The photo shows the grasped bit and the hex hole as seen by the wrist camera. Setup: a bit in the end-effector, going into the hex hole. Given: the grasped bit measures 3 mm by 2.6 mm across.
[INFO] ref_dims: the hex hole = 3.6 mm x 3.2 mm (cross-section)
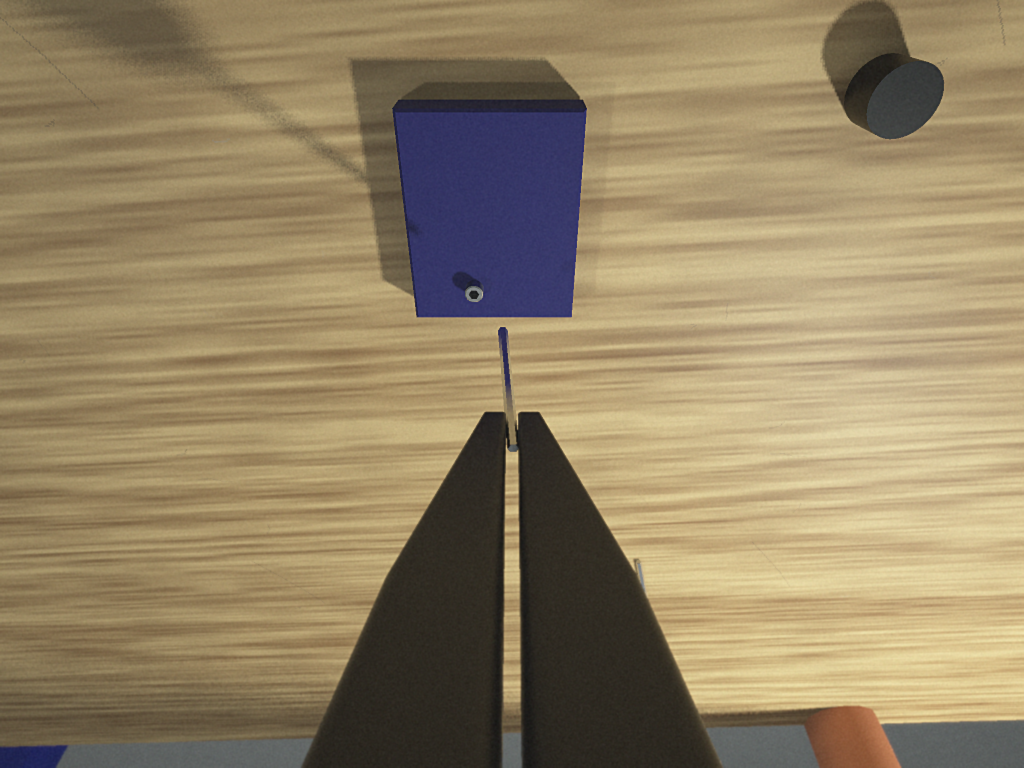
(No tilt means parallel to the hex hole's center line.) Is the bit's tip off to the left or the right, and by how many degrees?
The left, 3.8°
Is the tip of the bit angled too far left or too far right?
Too far left
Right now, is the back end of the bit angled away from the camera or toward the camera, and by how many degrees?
Away from the camera, 1.9 degrees
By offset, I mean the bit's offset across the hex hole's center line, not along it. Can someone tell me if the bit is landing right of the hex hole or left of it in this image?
It's landing right of it.
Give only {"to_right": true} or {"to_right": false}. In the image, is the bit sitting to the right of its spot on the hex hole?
{"to_right": true}
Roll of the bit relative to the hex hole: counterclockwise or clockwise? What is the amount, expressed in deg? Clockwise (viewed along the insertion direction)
Can't tell exactly from this view: somewhere between 6.0° clockwise and 24.0° counterclockwise. I'd look again from closer, or from another side.
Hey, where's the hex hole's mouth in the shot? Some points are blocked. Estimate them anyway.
(473, 294)
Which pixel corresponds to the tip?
(502, 330)
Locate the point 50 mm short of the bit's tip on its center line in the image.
(513, 447)
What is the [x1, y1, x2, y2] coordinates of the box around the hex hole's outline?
[468, 290, 478, 298]
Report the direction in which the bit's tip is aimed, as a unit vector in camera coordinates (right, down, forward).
[-0.06, -0.64, 0.77]
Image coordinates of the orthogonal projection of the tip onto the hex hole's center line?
(470, 329)
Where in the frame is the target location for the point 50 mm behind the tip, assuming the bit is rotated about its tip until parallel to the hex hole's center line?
(500, 442)
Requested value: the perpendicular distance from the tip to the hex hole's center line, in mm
10 mm
